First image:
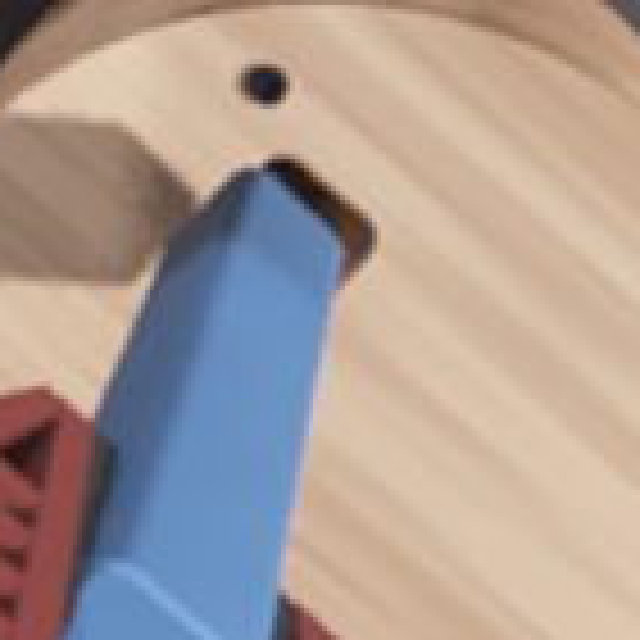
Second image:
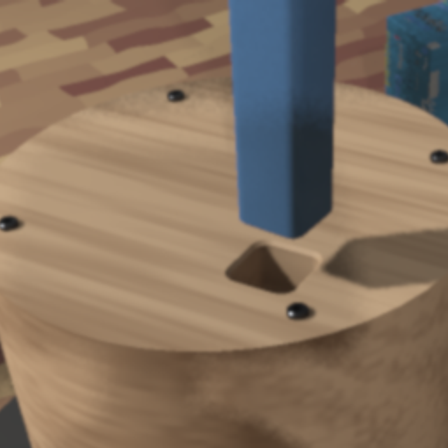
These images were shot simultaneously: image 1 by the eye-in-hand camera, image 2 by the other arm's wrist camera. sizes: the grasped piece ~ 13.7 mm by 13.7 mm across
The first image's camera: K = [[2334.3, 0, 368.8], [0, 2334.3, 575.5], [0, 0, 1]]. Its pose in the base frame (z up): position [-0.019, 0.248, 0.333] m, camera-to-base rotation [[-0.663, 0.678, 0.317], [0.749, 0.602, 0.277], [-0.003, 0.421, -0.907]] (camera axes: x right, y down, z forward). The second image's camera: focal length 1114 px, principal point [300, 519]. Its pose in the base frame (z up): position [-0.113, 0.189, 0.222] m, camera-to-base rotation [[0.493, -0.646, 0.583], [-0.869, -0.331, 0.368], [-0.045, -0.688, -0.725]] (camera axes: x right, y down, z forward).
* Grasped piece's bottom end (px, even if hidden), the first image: [253, 251]
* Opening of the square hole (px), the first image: [284, 241]
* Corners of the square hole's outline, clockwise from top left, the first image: [277, 146], [380, 235], [291, 332], [188, 246]
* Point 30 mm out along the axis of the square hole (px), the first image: [272, 337]
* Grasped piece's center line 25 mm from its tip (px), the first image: [228, 335]
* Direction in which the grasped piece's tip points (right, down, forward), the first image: [0.05, -0.42, 0.91]
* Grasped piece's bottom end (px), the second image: [286, 215]
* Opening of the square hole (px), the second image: [273, 266]
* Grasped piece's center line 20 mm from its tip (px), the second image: [284, 109]
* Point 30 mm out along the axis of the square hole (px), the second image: [263, 116]
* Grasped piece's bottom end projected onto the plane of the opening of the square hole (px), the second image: [289, 271]
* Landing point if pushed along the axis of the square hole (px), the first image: [259, 217]
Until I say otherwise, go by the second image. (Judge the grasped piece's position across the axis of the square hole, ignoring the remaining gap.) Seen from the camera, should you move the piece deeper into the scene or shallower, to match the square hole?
Deeper
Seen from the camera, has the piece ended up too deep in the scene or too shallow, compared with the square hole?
Too shallow
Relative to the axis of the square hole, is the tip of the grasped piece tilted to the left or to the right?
Left
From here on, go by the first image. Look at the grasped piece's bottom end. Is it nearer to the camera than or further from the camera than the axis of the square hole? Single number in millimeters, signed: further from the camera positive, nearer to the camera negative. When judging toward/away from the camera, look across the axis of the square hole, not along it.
-2.1
